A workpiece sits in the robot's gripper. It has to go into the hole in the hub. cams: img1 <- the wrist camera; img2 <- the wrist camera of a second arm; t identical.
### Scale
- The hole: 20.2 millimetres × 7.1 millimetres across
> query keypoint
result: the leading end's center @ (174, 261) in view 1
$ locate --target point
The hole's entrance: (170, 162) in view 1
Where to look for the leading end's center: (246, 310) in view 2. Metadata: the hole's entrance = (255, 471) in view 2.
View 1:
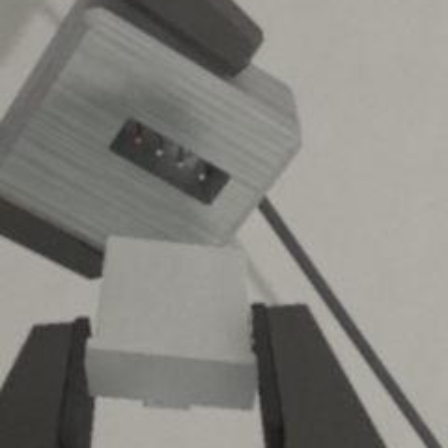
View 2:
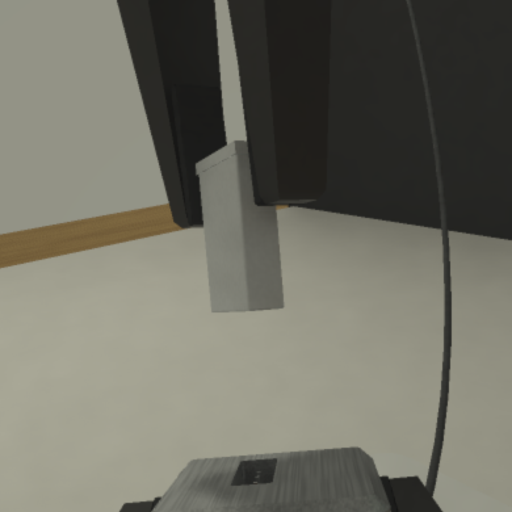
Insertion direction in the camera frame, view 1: [-0.01, -0.46, 0.89]
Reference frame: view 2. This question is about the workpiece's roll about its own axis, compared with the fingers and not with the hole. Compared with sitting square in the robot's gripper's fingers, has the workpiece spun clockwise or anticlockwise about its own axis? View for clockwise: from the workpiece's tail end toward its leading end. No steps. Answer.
Clockwise
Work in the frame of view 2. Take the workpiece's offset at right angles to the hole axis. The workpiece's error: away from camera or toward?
Away from the camera.
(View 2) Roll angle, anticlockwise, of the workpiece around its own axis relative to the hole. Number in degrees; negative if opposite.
+26
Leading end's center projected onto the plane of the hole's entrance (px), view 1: (176, 170)
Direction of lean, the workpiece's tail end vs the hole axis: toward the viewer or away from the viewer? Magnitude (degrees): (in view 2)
0 deg
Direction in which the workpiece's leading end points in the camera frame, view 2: [0.08, 0.99, 0.10]
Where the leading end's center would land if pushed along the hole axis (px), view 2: (259, 468)
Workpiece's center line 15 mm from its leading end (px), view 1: (172, 321)
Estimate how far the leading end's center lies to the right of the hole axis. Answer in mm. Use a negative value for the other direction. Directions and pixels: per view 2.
+0.8
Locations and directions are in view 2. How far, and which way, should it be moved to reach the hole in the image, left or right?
0.8 mm left
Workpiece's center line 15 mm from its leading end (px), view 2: (238, 225)
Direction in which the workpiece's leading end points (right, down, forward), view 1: [-0.01, -0.46, 0.89]
